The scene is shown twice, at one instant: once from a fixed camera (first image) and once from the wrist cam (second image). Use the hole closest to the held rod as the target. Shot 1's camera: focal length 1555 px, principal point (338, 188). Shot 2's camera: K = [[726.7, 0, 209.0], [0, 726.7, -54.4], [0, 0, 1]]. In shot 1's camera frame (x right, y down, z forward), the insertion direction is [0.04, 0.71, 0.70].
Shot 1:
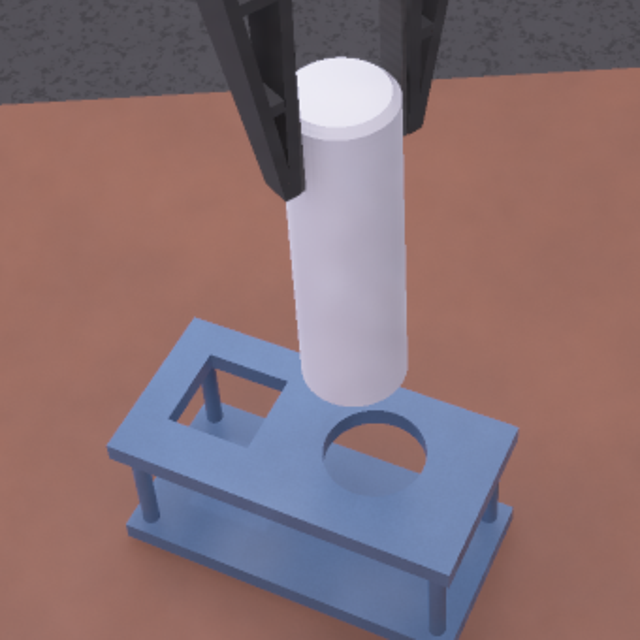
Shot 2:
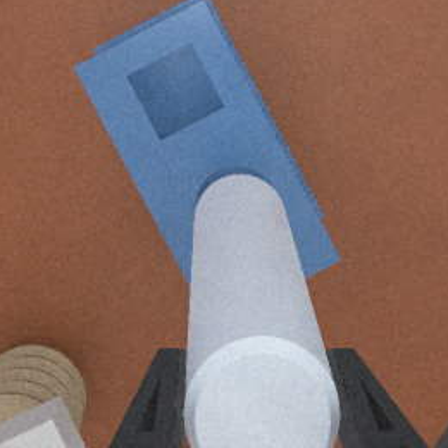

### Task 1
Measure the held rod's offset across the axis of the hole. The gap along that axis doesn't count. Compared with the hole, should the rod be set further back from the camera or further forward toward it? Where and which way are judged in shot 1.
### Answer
Further forward

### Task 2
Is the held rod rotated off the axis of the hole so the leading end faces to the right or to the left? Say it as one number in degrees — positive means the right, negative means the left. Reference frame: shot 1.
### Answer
0

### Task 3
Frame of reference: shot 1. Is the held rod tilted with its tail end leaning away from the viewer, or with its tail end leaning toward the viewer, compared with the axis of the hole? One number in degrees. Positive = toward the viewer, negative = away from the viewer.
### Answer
-1

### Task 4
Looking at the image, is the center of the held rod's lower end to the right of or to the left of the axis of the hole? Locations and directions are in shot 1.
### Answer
Left

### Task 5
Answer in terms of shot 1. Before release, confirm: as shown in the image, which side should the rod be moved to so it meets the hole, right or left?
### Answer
Right
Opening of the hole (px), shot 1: (374, 452)
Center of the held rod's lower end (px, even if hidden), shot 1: (354, 369)
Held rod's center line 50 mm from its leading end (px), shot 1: (347, 234)
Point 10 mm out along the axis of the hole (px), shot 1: (373, 430)
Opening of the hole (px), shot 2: (236, 207)
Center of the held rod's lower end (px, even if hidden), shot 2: (239, 217)
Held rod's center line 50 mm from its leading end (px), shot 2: (248, 297)
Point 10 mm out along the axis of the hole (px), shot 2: (237, 218)
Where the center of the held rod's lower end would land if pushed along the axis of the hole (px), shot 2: (237, 185)
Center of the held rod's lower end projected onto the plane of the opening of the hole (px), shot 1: (358, 434)
